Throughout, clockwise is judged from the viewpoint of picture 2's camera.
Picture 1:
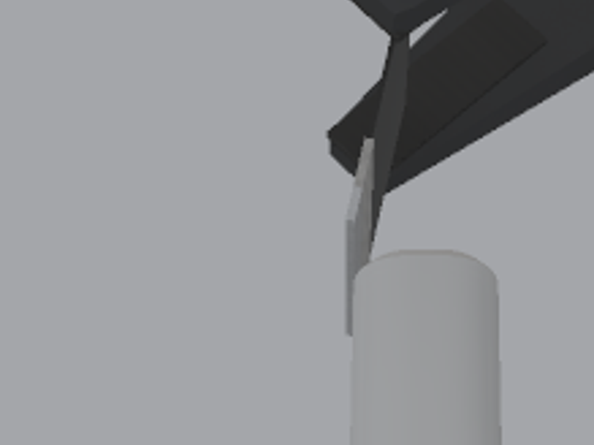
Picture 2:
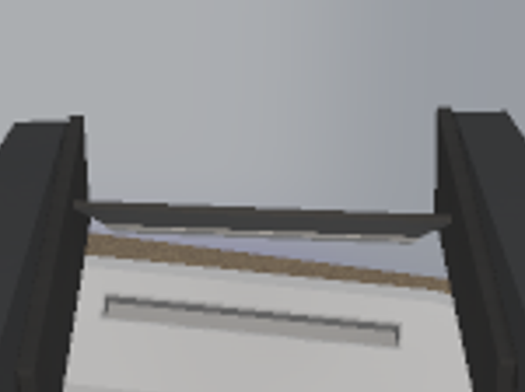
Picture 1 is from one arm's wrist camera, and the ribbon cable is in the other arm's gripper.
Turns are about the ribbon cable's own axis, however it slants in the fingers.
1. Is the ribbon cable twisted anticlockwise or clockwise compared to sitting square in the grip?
Clockwise

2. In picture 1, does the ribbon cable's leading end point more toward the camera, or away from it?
Toward

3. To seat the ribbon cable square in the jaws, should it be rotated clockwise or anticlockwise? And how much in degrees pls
Anticlockwise, 3 degrees
